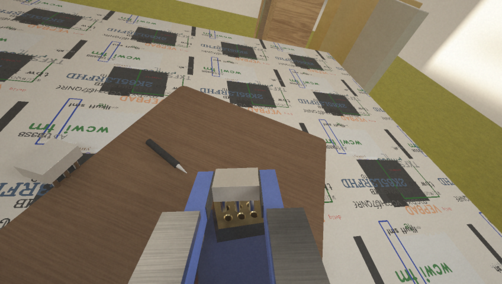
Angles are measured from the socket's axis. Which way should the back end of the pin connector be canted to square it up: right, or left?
It should be canted right.
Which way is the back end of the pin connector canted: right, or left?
It's canted left.
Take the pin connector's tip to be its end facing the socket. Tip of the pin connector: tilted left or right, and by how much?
Right by 9.5°
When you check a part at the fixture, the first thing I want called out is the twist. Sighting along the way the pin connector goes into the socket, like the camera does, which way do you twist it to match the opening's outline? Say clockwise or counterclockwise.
counterclockwise
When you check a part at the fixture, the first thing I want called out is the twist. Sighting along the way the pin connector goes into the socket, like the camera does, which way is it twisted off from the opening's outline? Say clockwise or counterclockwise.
clockwise
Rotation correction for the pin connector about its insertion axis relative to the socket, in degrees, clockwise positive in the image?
-15.3
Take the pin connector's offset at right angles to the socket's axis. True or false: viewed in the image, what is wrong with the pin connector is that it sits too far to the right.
False
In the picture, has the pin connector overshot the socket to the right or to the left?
It has overshot to the left.
